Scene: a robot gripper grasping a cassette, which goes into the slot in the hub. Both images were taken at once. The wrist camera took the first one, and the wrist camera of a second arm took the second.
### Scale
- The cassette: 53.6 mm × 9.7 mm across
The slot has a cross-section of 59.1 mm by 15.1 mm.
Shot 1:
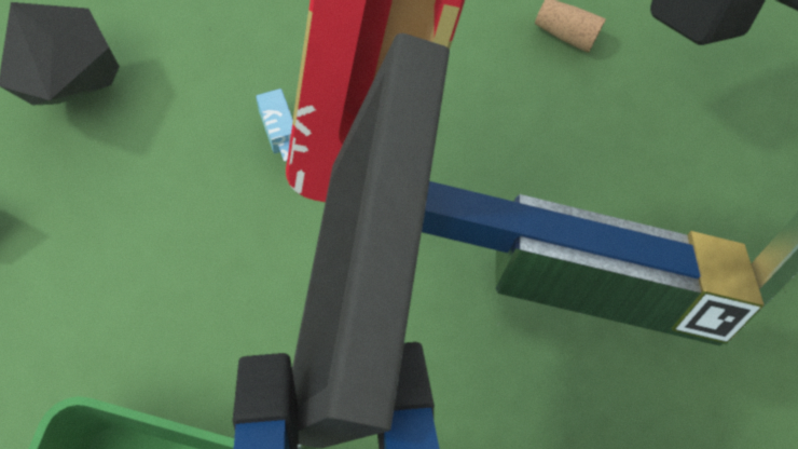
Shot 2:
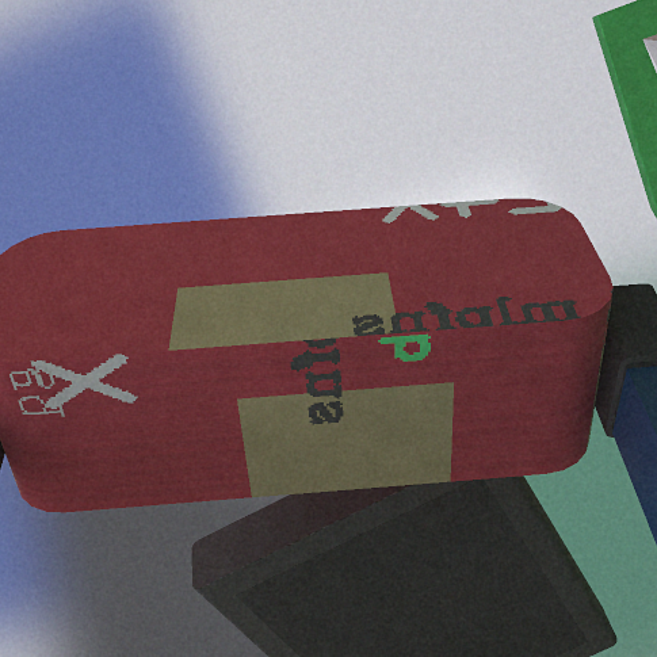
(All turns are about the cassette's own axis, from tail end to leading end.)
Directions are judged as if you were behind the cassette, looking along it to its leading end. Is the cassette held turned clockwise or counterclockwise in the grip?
clockwise
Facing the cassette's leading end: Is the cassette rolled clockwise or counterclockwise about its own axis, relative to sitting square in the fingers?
counterclockwise
